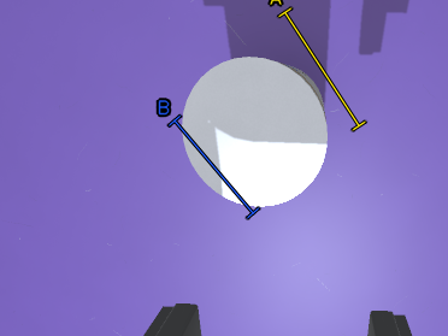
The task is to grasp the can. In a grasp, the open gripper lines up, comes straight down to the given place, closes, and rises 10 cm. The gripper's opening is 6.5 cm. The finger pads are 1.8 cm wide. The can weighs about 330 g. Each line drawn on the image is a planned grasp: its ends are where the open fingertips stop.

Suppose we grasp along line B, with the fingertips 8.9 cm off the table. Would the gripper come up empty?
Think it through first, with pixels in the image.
Open fingertips: (174, 120) and (253, 213)
Way in: clear.
The fingers overlap it by 3.3 cm from their tips.
They meet a corner or a slope.
That's too steep for friction to hold.
Answer: Yes
